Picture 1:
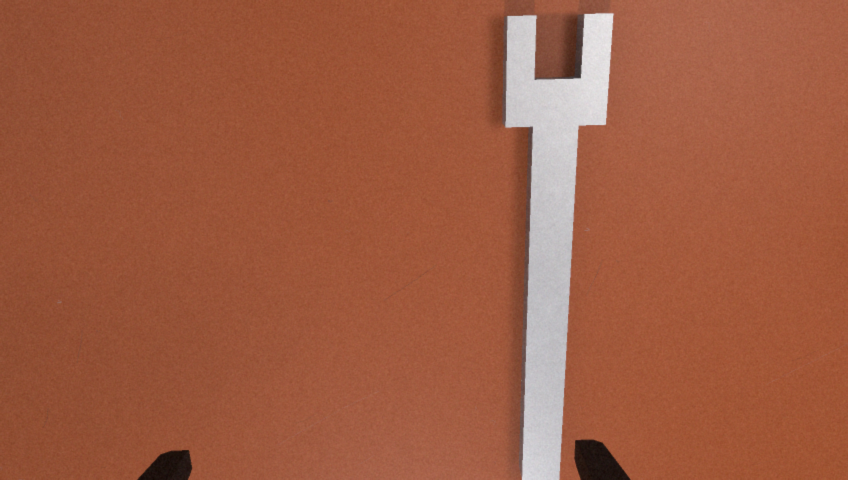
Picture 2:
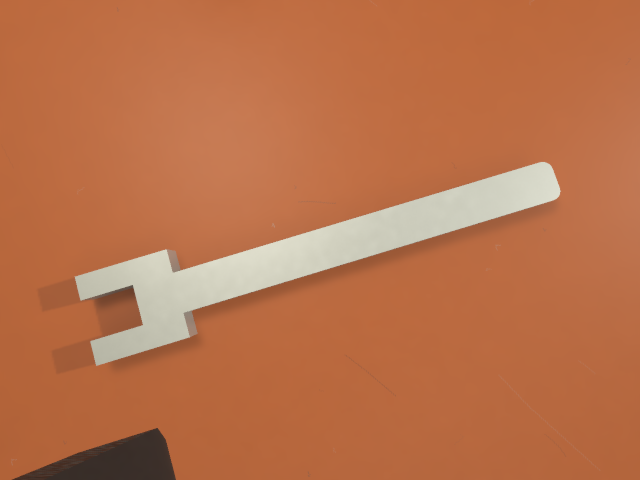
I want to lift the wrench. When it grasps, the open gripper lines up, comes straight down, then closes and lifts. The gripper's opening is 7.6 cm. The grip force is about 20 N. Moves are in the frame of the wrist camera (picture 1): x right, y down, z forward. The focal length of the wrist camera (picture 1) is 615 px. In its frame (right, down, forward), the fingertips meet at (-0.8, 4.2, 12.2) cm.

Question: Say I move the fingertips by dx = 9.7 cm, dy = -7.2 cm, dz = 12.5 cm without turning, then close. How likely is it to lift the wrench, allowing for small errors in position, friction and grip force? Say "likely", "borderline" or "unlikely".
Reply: unlikely

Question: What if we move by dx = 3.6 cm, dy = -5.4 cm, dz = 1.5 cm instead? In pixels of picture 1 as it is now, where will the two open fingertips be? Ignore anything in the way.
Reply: (378, 191) and (721, 181)

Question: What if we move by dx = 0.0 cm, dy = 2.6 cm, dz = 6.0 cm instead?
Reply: (267, 476) and (524, 469)

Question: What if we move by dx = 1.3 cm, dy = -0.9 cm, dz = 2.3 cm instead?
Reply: (282, 384) and (604, 376)

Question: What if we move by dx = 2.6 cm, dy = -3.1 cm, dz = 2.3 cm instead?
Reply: (337, 294) and (660, 285)

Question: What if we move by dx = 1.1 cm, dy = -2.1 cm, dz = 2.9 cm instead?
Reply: (281, 330) and (591, 322)

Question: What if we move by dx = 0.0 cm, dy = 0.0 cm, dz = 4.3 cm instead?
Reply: (251, 402) and (535, 394)
